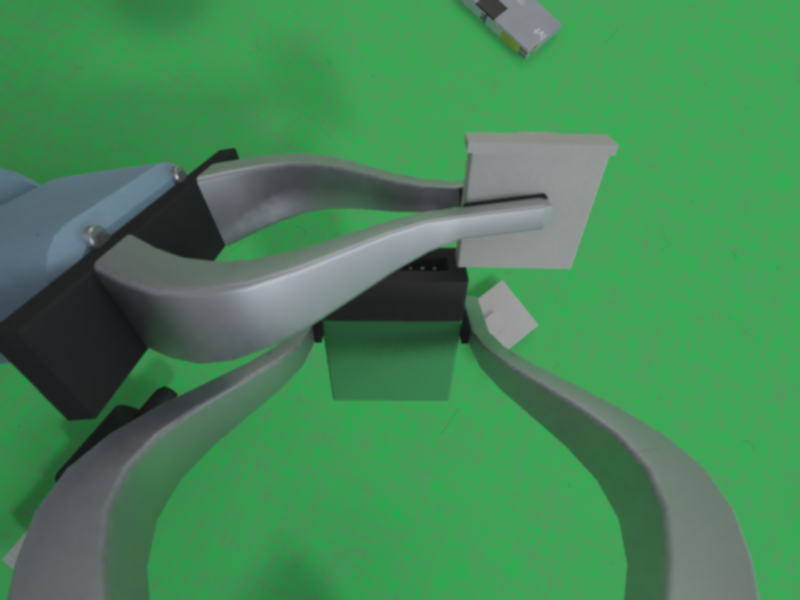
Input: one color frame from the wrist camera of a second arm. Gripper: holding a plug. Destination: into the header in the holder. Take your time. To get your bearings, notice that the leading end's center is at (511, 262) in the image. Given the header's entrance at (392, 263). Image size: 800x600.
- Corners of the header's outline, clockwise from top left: (337, 255), (447, 256), (449, 271), (334, 269)
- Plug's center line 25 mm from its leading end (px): (534, 160)
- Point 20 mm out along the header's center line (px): (392, 186)
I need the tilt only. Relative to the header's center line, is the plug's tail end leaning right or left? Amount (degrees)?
Left, 0.6°
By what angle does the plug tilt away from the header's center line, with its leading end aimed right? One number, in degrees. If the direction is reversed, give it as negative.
0.6
